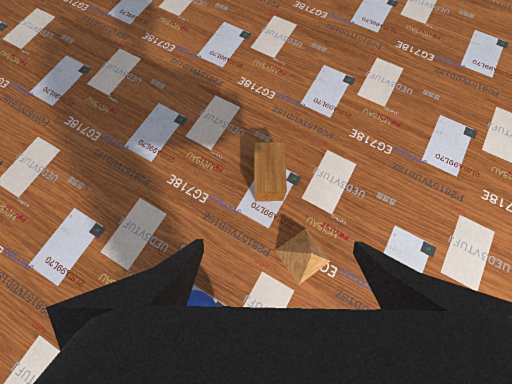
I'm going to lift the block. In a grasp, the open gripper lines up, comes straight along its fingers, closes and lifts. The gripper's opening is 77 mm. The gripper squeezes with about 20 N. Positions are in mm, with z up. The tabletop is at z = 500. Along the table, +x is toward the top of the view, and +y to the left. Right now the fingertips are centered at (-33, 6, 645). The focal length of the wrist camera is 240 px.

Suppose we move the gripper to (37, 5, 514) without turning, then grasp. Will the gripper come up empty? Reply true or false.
false

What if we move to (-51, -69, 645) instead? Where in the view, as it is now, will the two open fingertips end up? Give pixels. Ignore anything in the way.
(352, 282) and (511, 285)

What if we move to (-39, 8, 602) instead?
(213, 258) and (327, 260)

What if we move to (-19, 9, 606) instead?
(213, 229) and (325, 230)

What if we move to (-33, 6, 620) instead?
(212, 247) and (338, 249)
